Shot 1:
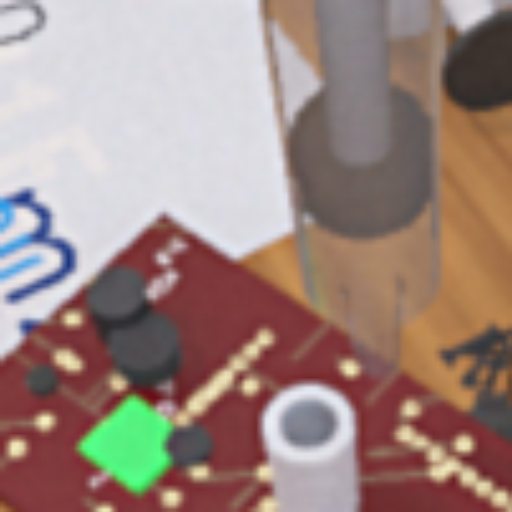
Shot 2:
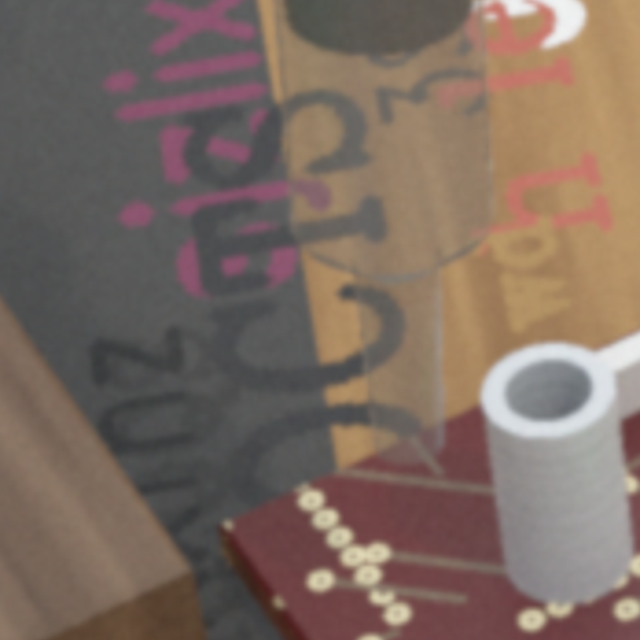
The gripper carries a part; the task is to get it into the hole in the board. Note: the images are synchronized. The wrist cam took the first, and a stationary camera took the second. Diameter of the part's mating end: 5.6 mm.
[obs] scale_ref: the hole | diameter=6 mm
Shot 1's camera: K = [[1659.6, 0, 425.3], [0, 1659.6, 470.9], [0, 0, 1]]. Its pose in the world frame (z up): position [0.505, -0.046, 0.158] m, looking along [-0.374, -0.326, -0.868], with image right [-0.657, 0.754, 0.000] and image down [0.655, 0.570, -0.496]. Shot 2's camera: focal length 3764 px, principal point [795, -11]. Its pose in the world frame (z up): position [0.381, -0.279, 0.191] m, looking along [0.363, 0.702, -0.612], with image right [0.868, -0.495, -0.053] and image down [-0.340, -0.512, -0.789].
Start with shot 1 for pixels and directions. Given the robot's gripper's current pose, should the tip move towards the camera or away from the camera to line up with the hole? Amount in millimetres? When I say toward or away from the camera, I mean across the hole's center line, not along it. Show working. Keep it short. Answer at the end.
Shot 1: tip at [378, 357], hole at [308, 423]
Shot 2: tip at [408, 443], hole at [548, 390]
Let g be the gap along the axis, d the offset away from shot 1's camera, and s the offset to the right in shot 1
s ≈ 7.4 mm
In shot 1 it looks 5.8 mm out along the axis: 0.52 g + 0.85 d - 0.04 s = 5.8
In shot 2 it looks -2.2 mm out along the axis: 0.73 g - 0.64 d + 0.26 s = -2.2
Solving: g = 0.4 mm, d = 6.9 mm
Answer: towards, 6.9 mm

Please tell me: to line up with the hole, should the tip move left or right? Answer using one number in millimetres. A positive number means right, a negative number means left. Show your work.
Tip at [378, 357], hole at [308, 423]
Gap along the axis ≈ 0.4 mm
Pushed straight in, it lands at [378, 359]
Its miss has a component of 74.6 px right
Scale that way ≈ 10.11 px/mm
Offset = 74.6 / 10.11 = 7.4 mm
Answer: -7.4

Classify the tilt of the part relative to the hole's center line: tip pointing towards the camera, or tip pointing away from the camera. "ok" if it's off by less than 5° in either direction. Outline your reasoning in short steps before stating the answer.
If it were straight, the part would be seen about 34° from end-on
It's seen about 26° from end-on
Its rear end leans 34 - 26 = 8° towards the camera, so its tip points away from the camera
Answer: away

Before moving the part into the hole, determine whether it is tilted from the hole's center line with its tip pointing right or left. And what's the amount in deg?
right, 1°
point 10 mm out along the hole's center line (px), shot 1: [301, 367]
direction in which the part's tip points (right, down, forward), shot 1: [0.01, 0.38, 0.93]
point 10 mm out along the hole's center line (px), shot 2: [534, 277]
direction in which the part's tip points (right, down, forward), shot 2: [0.00, 0.86, 0.51]
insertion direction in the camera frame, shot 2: [0.05, 0.79, 0.61]
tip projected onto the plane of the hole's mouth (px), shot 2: [409, 447]

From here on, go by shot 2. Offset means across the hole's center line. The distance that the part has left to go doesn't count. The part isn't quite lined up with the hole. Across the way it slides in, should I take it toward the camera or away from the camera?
away

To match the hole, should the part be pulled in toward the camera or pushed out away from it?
Pushed out
